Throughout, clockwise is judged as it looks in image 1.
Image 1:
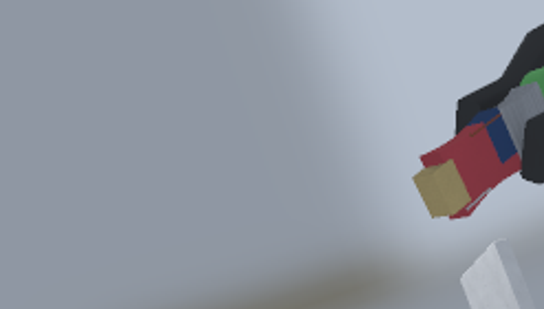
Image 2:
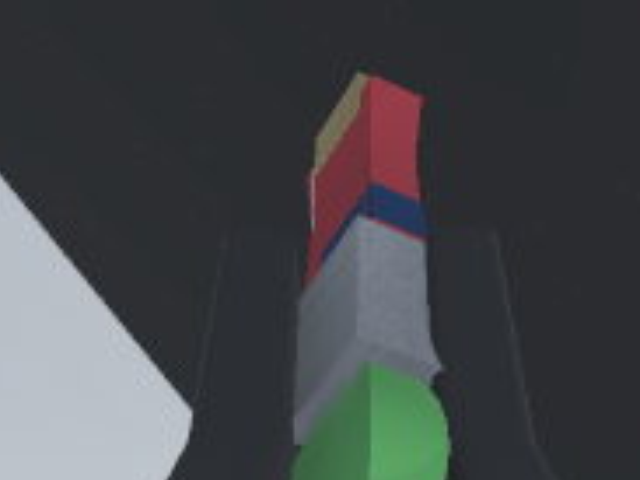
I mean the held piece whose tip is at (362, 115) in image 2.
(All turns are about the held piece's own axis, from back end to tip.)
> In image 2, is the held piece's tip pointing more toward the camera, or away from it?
away

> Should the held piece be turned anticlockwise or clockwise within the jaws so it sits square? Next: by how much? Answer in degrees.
28.1 deg clockwise
